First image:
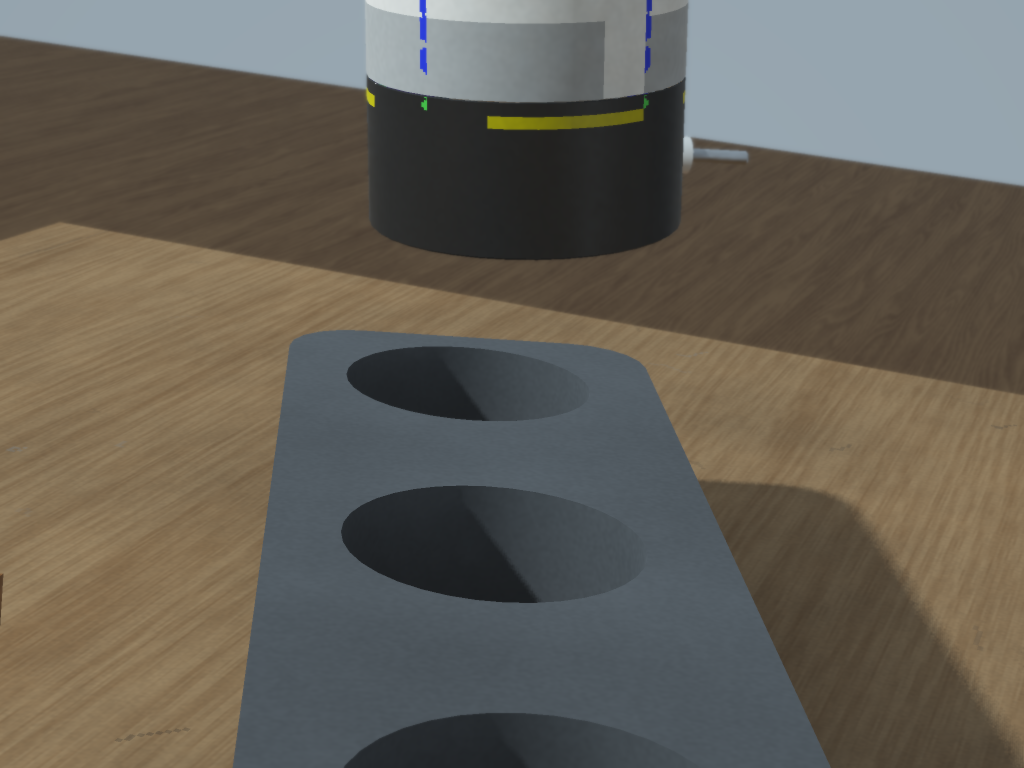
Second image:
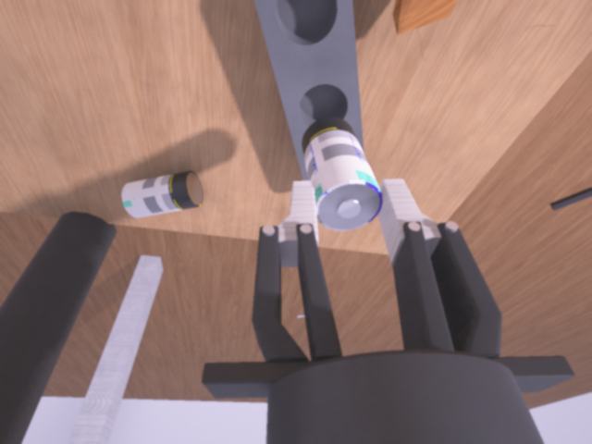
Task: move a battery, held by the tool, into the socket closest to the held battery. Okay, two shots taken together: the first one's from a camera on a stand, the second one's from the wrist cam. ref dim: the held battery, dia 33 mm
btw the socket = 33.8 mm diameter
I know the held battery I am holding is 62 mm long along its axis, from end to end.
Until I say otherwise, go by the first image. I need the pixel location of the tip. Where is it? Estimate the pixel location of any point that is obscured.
(524, 220)
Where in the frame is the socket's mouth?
(494, 540)
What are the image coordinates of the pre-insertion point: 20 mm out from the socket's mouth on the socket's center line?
(510, 366)
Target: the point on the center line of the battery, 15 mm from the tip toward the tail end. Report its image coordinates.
(525, 80)
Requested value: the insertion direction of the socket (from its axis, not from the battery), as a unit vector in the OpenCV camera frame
[-0.09, 0.95, 0.29]
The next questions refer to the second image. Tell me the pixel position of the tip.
(327, 141)
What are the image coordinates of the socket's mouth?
(323, 108)
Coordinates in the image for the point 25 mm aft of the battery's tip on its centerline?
(335, 164)
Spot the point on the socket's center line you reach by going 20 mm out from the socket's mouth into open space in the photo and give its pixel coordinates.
(325, 124)
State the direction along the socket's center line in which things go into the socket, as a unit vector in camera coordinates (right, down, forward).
[-0.01, -0.74, 0.67]
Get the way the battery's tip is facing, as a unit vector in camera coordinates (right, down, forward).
[-0.09, -0.71, 0.70]
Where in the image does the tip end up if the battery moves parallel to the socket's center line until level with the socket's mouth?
(323, 113)
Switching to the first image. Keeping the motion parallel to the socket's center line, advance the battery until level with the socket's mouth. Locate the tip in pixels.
(496, 529)
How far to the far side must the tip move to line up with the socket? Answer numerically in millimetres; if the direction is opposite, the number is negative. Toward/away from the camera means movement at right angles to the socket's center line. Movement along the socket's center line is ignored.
-3
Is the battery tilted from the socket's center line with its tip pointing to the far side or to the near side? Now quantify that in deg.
2 deg to the far side
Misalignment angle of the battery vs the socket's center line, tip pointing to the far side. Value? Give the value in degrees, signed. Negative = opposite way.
2
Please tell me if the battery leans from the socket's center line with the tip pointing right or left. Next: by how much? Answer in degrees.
5 deg right
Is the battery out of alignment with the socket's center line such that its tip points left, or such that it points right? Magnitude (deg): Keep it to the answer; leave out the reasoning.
5 deg right
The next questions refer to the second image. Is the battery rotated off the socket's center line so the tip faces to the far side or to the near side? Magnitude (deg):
2 deg to the far side
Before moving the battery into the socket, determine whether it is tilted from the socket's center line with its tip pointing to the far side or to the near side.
far side
